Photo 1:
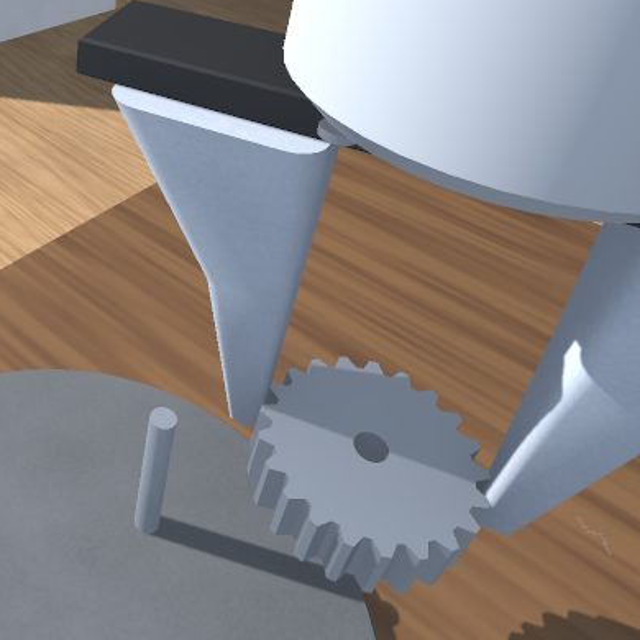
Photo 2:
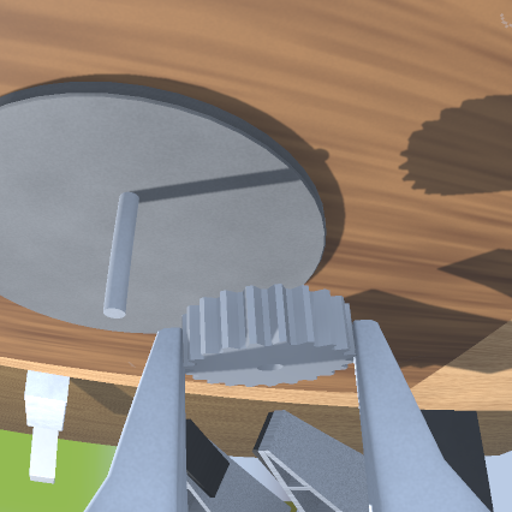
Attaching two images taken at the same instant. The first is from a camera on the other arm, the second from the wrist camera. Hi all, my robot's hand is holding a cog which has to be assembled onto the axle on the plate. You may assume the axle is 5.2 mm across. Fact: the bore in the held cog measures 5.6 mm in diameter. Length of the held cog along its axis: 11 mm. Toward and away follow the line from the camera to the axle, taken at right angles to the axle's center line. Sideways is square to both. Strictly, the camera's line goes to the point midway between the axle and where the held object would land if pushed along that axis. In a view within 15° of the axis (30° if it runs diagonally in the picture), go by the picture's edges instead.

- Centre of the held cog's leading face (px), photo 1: (353, 483)
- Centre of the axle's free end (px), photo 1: (163, 418)
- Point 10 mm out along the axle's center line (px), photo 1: (169, 381)
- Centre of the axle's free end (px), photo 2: (114, 313)
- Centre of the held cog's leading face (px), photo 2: (266, 316)
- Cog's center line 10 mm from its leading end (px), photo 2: (269, 360)
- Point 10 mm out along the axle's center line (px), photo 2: (110, 354)
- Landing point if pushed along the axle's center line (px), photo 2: (265, 307)
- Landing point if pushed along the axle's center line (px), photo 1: (350, 491)
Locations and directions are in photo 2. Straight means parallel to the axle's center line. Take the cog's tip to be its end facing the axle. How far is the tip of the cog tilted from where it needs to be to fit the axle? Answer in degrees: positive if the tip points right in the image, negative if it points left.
-3°
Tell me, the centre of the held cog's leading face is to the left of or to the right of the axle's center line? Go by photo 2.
Right
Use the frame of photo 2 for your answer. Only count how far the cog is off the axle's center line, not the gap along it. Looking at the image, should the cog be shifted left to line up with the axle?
Yes
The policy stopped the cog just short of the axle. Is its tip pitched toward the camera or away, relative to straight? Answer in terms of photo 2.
Its tip is pitched toward the camera.
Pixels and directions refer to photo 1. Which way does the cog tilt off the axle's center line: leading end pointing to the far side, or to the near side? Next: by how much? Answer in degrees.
Far side, 6°
